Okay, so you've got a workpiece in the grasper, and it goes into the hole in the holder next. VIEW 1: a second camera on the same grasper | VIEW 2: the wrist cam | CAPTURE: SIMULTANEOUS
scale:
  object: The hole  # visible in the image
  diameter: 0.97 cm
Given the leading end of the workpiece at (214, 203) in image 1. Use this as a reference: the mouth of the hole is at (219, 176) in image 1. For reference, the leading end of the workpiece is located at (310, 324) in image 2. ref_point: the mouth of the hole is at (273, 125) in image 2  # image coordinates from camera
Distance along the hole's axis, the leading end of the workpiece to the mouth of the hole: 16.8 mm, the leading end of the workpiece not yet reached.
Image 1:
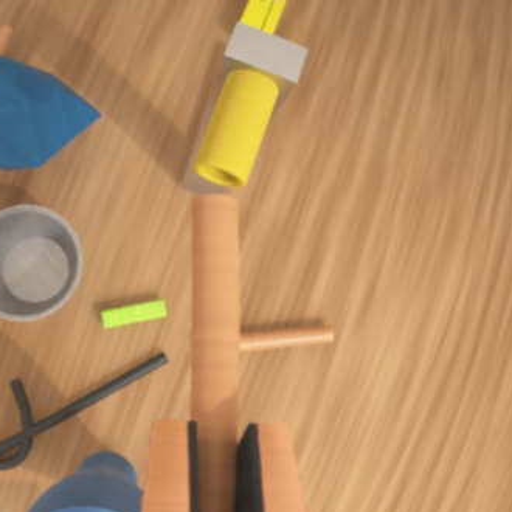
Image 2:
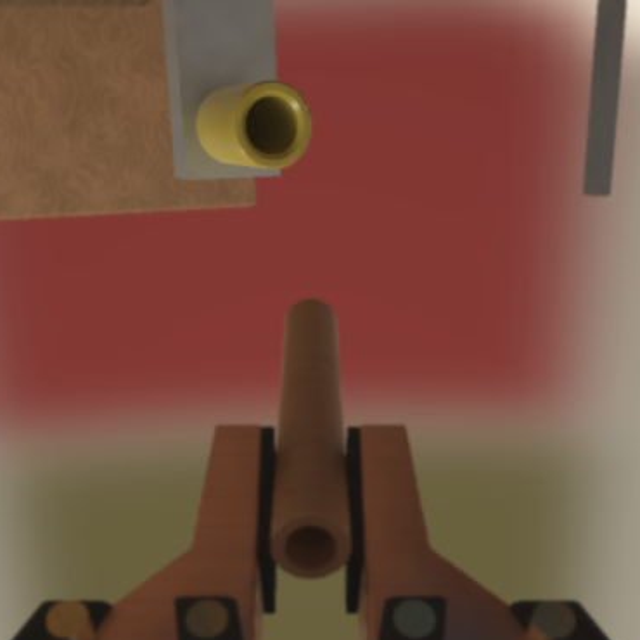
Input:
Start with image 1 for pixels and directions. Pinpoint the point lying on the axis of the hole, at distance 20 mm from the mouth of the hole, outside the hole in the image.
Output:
(194, 243)
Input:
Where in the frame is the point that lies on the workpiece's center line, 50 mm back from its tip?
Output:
(212, 454)
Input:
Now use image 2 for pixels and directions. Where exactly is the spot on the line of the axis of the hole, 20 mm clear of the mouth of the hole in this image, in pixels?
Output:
(308, 125)
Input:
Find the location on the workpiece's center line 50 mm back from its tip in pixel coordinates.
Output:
(310, 463)
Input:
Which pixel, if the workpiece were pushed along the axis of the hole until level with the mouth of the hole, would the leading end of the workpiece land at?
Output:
(283, 308)
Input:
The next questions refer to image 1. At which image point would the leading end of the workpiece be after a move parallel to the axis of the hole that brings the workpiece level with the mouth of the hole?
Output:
(239, 133)
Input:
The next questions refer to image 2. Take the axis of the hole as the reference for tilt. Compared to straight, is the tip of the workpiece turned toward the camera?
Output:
No
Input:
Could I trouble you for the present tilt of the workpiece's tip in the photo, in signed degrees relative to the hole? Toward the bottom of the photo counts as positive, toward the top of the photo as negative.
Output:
-15°
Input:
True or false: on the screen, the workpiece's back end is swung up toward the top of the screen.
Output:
False
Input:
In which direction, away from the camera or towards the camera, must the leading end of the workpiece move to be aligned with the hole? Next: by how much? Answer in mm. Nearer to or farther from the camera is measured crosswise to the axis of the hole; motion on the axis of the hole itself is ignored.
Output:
towards, 11 mm
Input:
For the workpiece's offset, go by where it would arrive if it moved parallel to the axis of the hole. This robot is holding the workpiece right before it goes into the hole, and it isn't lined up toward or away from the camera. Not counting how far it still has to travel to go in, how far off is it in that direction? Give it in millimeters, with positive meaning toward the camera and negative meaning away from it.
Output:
-11 mm
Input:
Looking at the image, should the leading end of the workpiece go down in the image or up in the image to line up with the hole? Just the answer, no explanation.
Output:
up
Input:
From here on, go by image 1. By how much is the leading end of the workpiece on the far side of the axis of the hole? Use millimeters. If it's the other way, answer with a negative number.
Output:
-32
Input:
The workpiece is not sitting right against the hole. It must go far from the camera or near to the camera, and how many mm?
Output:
Far from the camera, by 32 mm.
